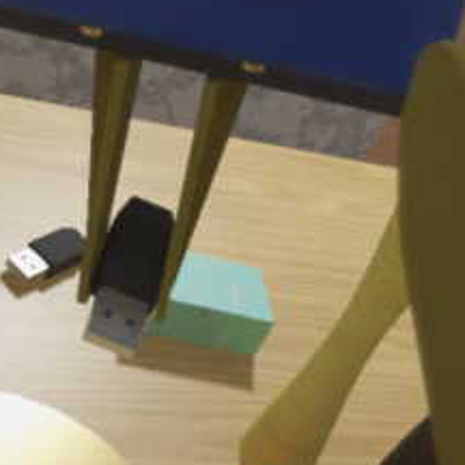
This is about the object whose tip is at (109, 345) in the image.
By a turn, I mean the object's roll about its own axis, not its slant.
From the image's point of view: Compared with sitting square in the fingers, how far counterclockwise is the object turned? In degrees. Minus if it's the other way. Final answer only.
-15

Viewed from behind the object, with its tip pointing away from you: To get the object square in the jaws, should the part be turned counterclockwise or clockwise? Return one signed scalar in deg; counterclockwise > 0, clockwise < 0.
-15

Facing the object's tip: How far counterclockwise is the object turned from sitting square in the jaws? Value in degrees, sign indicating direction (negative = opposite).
-15
